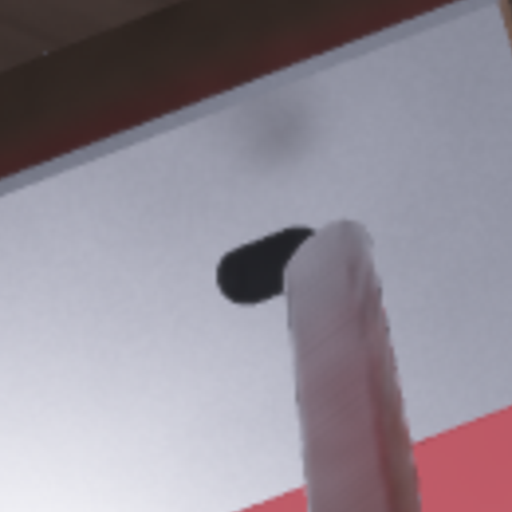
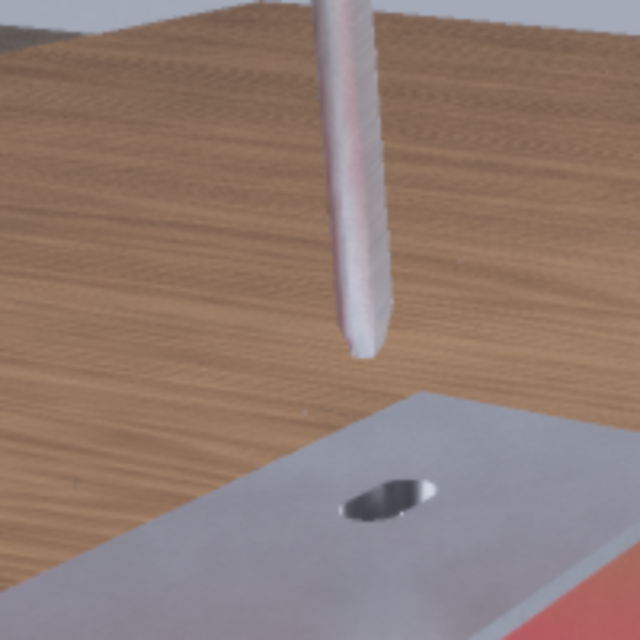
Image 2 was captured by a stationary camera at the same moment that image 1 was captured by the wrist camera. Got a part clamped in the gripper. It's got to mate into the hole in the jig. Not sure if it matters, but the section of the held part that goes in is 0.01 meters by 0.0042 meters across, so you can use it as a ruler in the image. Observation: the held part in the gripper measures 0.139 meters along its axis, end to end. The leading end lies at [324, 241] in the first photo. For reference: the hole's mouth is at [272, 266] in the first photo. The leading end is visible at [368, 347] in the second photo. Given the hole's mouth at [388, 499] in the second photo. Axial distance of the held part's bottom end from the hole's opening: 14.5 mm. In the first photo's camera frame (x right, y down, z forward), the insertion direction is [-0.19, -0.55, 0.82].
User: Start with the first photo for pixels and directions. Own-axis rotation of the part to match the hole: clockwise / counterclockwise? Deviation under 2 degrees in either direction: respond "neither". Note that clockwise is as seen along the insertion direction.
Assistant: clockwise

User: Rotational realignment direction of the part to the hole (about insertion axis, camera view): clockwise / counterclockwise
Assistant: clockwise

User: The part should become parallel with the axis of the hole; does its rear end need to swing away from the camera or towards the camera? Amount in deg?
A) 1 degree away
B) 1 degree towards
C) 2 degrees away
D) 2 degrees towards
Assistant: D

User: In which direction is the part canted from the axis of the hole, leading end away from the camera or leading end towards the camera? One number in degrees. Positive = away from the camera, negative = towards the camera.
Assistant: -2

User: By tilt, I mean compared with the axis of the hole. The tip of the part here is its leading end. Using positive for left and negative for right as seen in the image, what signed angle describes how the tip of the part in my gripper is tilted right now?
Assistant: -5°

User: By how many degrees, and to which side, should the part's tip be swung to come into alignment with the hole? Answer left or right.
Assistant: 5 degrees, left

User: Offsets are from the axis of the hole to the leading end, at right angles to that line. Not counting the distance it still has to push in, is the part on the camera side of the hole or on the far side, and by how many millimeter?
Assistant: On the camera side, 6.7 mm.

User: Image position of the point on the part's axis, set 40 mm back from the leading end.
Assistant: [354, 442]

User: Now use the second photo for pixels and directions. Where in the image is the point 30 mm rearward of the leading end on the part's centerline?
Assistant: [348, 81]

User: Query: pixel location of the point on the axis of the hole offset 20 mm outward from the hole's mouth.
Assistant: [382, 322]

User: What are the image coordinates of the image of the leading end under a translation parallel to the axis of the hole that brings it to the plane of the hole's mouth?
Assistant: [373, 470]

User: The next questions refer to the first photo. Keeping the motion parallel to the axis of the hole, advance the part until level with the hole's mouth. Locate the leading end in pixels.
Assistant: [305, 191]
